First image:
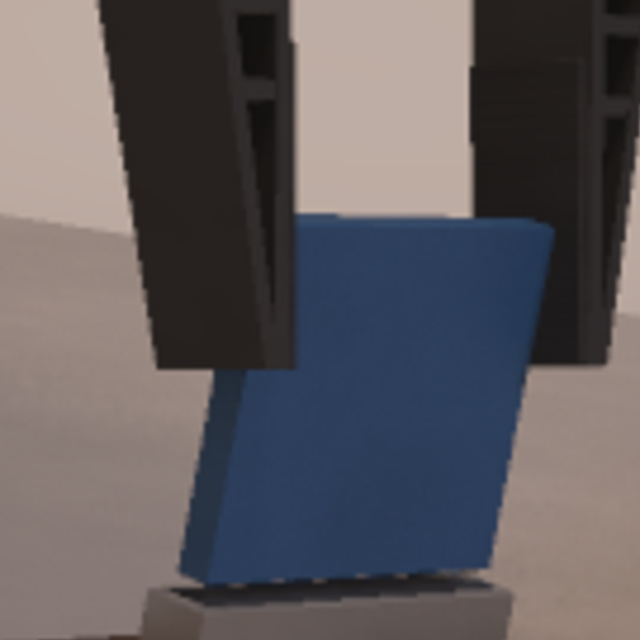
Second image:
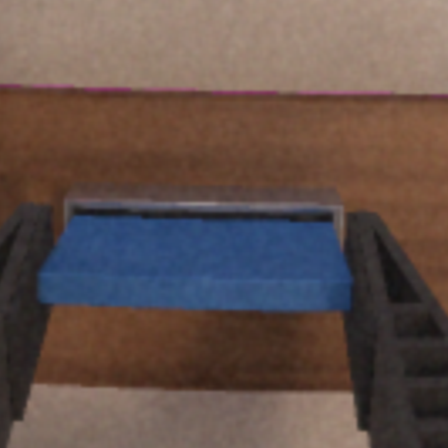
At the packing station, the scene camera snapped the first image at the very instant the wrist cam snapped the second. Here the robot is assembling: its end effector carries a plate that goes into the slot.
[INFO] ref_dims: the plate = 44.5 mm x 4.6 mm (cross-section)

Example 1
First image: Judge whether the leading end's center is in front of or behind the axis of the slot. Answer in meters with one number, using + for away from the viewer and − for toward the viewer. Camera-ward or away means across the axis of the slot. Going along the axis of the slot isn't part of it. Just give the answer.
0.000
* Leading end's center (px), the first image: [337, 571]
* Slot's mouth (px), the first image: [336, 588]
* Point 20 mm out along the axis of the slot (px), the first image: [370, 411]
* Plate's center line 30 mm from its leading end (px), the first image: [387, 305]
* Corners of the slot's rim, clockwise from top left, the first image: [169, 589], [459, 573], [495, 587], [205, 605]
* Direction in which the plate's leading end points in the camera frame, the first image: [-0.18, 0.97, 0.16]
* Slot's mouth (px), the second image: [202, 228]
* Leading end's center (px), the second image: [202, 232]
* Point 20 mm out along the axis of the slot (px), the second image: [199, 255]
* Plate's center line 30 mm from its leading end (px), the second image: [196, 277]
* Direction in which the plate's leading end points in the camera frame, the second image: [0.00, 0.01, 1.00]
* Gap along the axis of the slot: 0.002 m
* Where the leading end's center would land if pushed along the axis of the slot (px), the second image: [202, 230]
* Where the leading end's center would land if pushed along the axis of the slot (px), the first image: [334, 587]
